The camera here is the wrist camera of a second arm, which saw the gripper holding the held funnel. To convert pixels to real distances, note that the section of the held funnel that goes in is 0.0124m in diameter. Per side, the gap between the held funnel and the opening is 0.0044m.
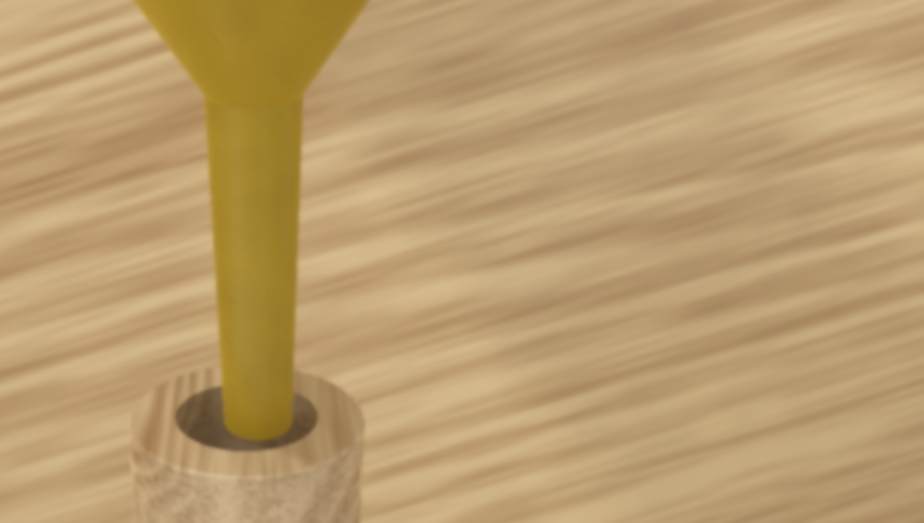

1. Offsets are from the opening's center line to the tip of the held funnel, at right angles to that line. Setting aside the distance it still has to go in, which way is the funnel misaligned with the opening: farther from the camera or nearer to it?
Nearer
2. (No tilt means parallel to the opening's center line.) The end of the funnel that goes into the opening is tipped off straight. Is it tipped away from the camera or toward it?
away
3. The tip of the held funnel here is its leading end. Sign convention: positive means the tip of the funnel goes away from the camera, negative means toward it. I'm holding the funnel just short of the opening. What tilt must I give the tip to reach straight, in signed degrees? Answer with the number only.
-5
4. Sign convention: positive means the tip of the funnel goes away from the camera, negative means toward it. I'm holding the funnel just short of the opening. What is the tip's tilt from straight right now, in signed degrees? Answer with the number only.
5
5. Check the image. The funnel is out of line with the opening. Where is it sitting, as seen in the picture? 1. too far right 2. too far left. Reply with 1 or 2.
1
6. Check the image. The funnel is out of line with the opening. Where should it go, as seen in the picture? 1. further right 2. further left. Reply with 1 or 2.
2
